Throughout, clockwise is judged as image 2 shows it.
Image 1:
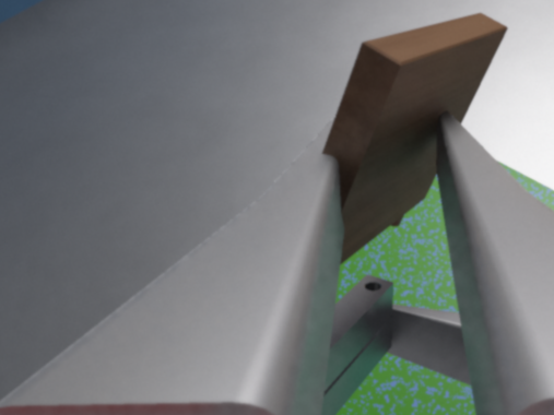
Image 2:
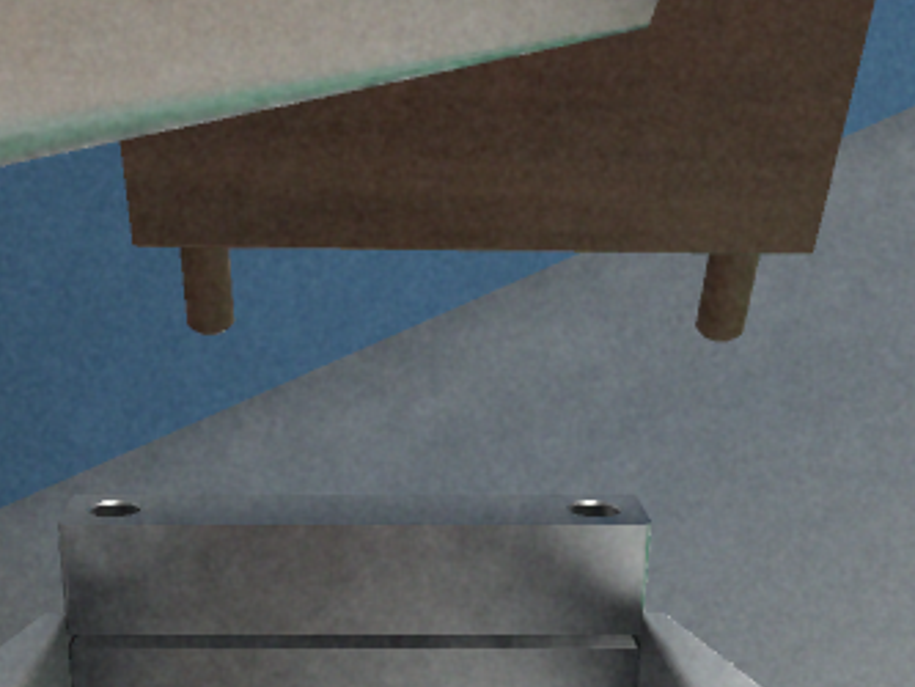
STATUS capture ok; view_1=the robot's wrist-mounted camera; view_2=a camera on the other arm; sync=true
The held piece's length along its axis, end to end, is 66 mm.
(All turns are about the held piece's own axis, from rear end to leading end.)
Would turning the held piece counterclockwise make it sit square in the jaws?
yes
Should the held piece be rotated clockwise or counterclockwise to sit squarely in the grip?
counterclockwise
